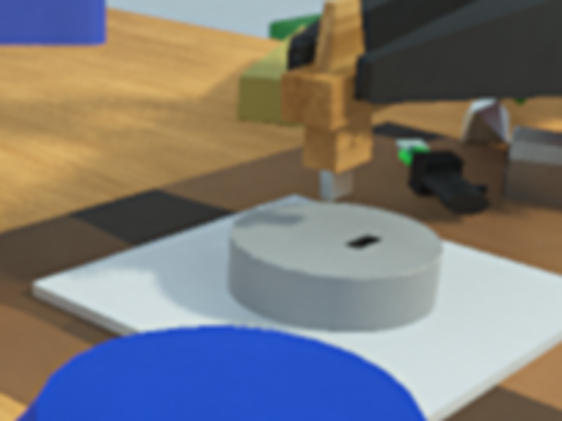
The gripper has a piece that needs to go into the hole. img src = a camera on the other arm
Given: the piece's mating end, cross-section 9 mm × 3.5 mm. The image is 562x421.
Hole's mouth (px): (363, 241)
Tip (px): (336, 194)
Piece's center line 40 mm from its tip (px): (340, 27)
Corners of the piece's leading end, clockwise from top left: (320, 197), (341, 188), (352, 191), (331, 200)
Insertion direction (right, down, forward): [-0.04, 0.89, 0.45]
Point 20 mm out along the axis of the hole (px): (372, 160)
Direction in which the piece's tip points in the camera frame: [0.03, 0.88, 0.47]
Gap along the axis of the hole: 7.5 mm
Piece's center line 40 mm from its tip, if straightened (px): (353, 26)
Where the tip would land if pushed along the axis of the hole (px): (333, 223)
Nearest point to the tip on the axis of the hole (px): (366, 211)
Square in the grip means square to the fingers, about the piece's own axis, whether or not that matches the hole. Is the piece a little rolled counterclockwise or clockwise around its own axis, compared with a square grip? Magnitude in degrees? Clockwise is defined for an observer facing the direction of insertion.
Unclear from this view: probably between 17.0° clockwise and 18.0° counterclockwise. I'd look again from closer, or from another side.
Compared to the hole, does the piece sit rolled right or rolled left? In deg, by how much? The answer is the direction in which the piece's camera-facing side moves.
Unclear from this view: somewhere between 25.0° left and 10.0° right. I'd look again from closer, or from another side.
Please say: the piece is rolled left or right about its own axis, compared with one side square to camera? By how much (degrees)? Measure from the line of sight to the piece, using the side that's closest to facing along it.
Hard to tell from this view: somewhere between 45.0° left and 10.0° left. I'd look again from closer, or from another side.
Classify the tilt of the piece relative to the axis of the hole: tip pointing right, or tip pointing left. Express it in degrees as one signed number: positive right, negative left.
4.1
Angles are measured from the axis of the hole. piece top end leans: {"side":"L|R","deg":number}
{"side":"L","deg":4.1}
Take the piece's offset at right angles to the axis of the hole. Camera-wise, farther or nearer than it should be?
Farther
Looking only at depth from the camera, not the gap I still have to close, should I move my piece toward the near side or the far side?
Toward the near side.
